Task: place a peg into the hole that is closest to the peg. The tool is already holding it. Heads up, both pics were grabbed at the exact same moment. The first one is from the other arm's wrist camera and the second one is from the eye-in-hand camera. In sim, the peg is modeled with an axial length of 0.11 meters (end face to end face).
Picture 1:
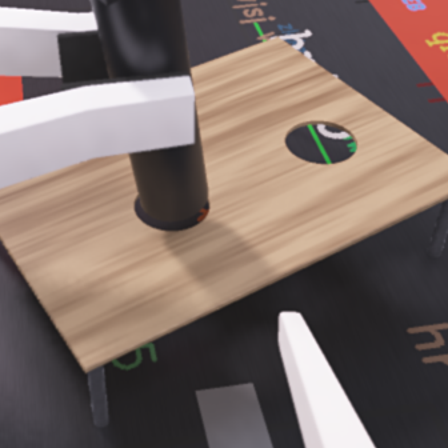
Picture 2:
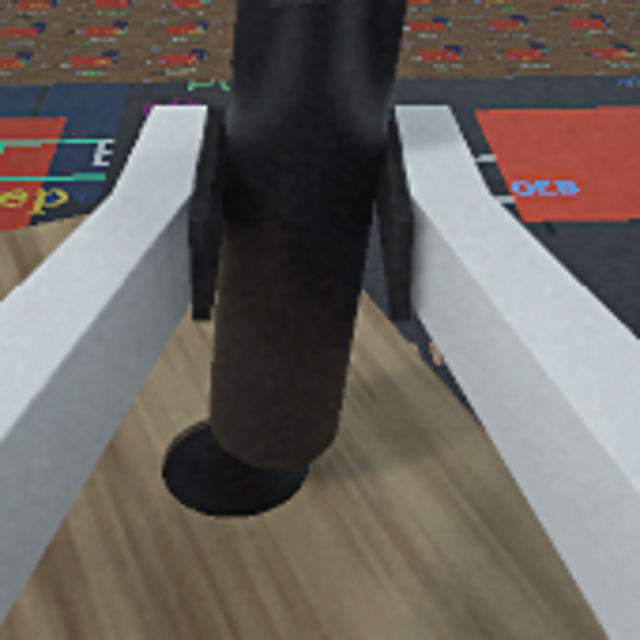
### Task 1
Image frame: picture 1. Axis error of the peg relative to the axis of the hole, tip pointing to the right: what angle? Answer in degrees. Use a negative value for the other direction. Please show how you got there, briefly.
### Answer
Tip at (174, 194)
50 mm back along its center line: (151, 78)
If it were straight, that would be at (174, 64)
The difference has a component of 22.8 px to the left
At about 3.53 px/mm, that's 22.8 / 3.53 = 6.5 mm
Its upper end leans asin(6.5 / 50) = 7° that way, so its tip points to the right
=> 7
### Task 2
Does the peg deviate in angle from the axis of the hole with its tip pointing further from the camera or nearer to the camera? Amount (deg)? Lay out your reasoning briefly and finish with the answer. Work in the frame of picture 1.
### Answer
Tip at (174, 194)
50 mm back along its center line: (151, 78)
If it were straight, that would be at (174, 64)
The difference has a component of 10.9 px nearer to the camera
At about 1.95 px/mm, that's 10.9 / 1.95 = 5.6 mm
Its upper end leans asin(5.6 / 50) = 6° that way, so its tip points further from the camera
=> 6° further
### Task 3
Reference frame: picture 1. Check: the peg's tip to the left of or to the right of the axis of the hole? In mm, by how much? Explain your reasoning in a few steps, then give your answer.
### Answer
Tip at (174, 194), hole at (171, 204)
Gap along the axis ≈ 10.7 mm
Pushed straight in, it lands at (174, 218)
Its miss has a component of 2.4 px to the right
Scale that way ≈ 2.94 px/mm
Offset = 2.4 / 2.94 = 0.8 mm
=> 0.8 mm right
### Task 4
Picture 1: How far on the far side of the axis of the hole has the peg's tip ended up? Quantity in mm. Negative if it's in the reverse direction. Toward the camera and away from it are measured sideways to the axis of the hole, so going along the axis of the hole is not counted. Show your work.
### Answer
Picture 1: tip at (174, 194), hole at (171, 204)
Picture 2: tip at (274, 415), hole at (235, 462)
Let g be the gap along the axis, d the offset away from picture 1's camera, and s the offset to the right in picture 1
s ≈ 0.8 mm
In picture 1 it looks 3.2 mm out along the axis: 0.74 g + 0.68 d = 3.2
In picture 2 it looks 6.9 mm across the axis (right is positive): -0.98 d + 0.22 s = 6.9
Solving: g = 10.6 mm, d = -6.9 mm
=> -6.9
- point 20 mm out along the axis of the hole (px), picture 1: (171, 159)
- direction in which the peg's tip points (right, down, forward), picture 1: [0.20, 0.64, 0.74]
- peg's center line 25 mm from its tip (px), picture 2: (286, 308)
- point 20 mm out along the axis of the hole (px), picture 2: (232, 371)
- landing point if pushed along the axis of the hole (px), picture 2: (274, 463)
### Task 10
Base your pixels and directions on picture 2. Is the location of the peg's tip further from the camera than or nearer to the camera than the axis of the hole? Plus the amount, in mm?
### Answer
0.6 mm nearer
